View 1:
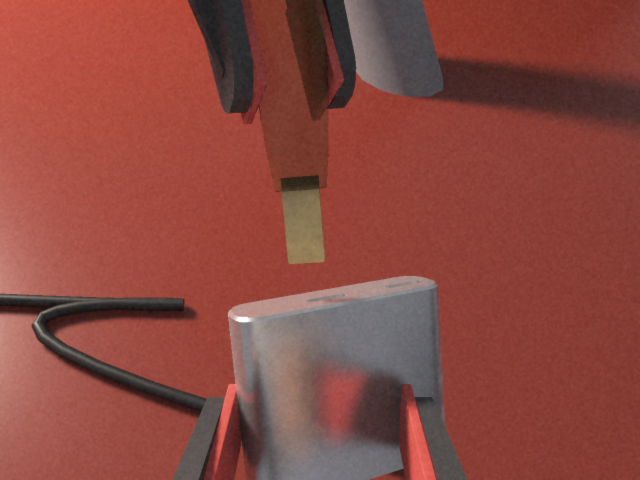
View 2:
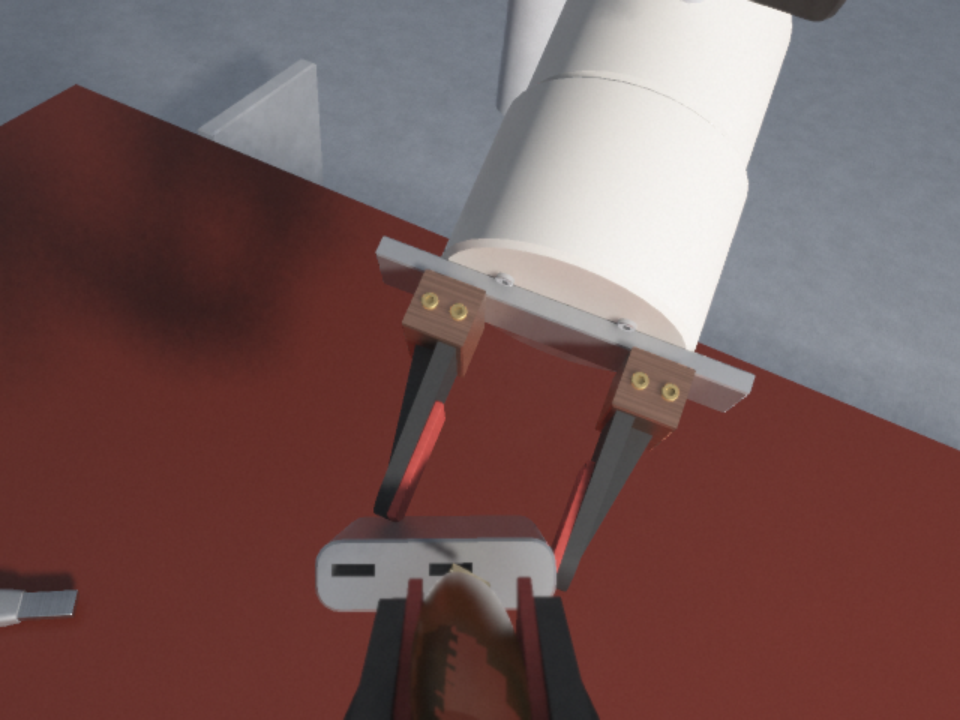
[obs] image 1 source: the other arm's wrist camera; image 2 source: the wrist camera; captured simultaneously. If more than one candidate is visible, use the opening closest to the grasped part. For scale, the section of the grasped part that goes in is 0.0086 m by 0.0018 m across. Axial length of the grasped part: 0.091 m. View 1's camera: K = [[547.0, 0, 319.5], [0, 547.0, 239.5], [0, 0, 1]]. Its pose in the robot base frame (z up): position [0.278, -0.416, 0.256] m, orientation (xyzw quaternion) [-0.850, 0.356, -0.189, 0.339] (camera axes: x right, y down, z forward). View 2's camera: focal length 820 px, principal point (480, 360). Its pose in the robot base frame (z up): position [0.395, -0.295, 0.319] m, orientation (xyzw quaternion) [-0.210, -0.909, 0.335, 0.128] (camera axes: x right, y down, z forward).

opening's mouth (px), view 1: (326, 297)
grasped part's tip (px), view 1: (307, 262)
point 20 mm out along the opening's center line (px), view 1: (319, 215)
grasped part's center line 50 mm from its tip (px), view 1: (287, 41)
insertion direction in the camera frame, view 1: [0.08, 0.99, 0.14]
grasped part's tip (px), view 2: (469, 576)
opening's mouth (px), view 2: (450, 569)
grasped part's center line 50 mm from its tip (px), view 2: (470, 639)
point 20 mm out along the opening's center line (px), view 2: (448, 587)
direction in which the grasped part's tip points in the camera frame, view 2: [-0.01, 0.08, 1.00]
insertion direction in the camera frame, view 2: [-0.01, 0.08, 1.00]
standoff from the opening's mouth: 9.3 mm
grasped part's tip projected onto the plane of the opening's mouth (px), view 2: (469, 568)
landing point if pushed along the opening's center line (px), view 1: (310, 300)
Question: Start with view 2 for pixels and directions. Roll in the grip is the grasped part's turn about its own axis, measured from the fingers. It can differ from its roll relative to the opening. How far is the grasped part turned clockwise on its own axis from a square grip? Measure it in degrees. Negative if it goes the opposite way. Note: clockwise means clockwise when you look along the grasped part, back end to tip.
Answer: 29
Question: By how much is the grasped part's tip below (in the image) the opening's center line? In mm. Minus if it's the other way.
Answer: -0.1
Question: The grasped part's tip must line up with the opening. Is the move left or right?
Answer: left
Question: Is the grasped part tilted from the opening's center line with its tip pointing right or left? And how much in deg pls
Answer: 0°
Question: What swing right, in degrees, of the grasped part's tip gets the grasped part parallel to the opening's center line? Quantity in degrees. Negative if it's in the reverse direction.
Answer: 0
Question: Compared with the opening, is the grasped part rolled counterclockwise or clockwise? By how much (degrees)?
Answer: clockwise, 29°
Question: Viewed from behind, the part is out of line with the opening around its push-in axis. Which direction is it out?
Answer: Clockwise
